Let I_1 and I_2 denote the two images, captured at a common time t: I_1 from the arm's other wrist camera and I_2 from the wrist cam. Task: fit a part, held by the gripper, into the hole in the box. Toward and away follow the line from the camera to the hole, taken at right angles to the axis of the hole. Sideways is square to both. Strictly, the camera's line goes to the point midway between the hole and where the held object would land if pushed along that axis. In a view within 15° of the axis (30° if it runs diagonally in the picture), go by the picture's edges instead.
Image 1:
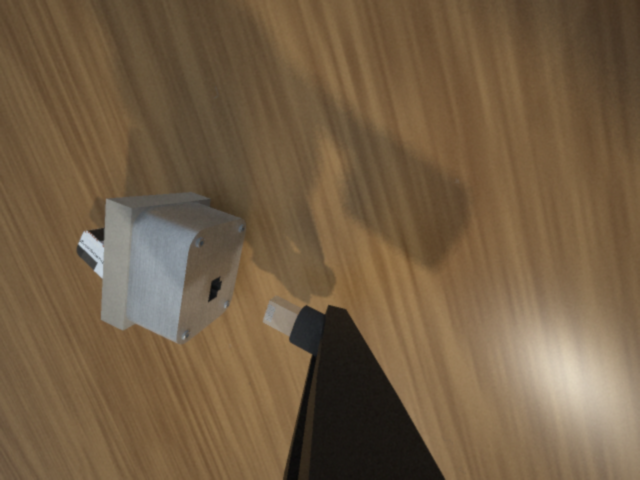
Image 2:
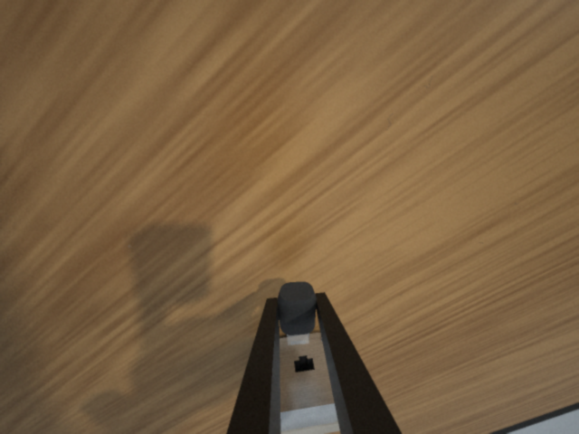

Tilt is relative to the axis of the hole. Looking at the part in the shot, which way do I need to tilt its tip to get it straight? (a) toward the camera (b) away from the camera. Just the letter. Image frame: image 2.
a

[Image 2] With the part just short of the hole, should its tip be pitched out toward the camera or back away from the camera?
Out toward the camera

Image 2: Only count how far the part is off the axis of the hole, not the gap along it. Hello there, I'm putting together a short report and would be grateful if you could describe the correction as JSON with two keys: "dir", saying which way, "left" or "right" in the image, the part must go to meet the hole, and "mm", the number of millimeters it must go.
{"dir": "right", "mm": 2.0}

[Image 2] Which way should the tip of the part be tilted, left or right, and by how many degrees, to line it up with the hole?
Right, 3 degrees

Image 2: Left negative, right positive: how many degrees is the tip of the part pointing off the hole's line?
-3°
